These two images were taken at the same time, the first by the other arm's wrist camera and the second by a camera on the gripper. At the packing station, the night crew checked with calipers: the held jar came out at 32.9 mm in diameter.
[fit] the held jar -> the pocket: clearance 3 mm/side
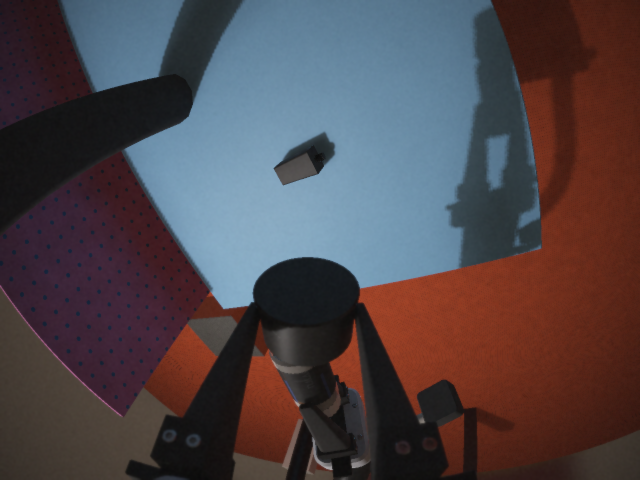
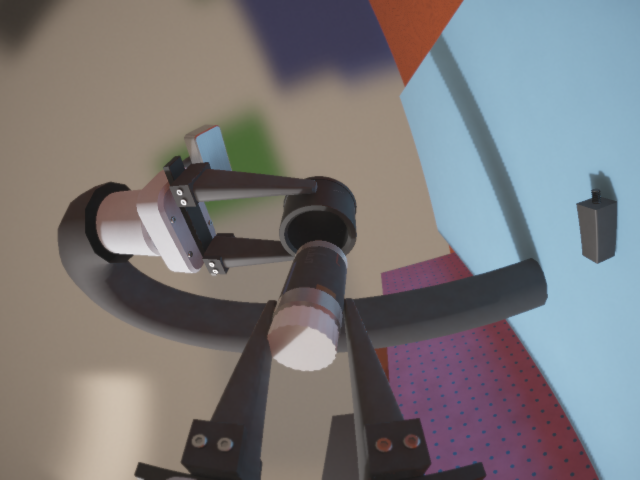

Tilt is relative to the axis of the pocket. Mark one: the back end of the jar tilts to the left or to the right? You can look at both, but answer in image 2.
left
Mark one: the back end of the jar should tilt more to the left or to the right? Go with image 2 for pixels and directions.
right
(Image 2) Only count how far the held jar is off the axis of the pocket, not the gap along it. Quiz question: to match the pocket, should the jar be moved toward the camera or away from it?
Toward it
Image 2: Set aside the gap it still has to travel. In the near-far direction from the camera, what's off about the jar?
It's too far from the camera.
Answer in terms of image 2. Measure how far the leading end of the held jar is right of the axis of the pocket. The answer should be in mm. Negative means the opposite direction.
3
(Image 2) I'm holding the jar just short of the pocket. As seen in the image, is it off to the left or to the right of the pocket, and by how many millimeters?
To the right, 3 mm
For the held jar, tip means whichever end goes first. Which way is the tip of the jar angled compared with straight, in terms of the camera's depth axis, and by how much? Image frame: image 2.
Away from the camera, 12°
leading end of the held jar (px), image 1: (293, 343)
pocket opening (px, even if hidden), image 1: (307, 330)
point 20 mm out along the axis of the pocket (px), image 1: (308, 352)
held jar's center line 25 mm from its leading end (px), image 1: (304, 368)
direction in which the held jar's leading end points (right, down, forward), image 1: [-0.22, -0.86, -0.45]
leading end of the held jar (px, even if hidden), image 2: (321, 262)
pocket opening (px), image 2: (317, 237)
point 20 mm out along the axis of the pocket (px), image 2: (315, 259)
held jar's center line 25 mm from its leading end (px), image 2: (315, 286)
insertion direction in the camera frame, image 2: [0.04, -0.66, 0.75]
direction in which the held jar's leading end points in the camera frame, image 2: [0.13, -0.48, 0.87]
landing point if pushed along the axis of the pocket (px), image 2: (321, 247)
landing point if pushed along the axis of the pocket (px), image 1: (292, 328)
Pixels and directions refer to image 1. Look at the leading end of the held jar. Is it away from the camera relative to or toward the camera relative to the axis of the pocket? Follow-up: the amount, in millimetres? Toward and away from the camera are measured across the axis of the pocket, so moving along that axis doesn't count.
3 mm away
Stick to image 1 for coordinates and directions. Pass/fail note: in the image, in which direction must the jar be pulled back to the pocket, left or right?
Right
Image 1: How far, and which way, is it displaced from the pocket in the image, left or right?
9 mm left
